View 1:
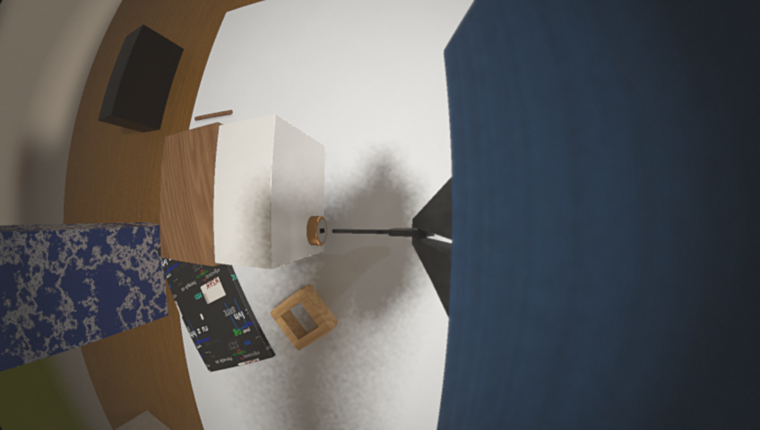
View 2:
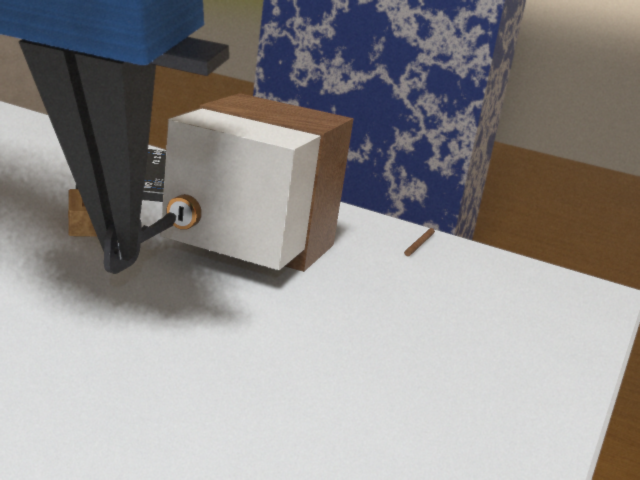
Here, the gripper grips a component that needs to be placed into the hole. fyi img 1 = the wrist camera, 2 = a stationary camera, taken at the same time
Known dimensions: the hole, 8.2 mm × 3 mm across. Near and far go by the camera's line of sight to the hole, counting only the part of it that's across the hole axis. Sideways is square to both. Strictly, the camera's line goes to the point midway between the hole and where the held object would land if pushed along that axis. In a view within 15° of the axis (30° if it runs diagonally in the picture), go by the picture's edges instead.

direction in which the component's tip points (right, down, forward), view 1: [-0.99, 0.00, 0.17]
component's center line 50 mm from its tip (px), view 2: (118, 246)
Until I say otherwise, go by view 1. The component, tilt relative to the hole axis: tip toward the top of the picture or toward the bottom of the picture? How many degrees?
up, 0.1 deg
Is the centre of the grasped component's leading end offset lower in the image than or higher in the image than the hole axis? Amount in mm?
0 mm
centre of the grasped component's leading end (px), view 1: (332, 231)
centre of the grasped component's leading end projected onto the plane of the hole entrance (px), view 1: (322, 230)
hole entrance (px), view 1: (322, 230)
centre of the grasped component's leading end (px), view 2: (174, 217)
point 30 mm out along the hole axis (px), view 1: (371, 231)
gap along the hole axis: 7 mm
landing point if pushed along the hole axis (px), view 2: (180, 213)
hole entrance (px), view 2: (180, 213)
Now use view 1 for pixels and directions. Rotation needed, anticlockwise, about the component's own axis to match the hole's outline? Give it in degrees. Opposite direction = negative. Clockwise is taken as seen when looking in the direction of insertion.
0.0
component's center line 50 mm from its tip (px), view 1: (419, 232)
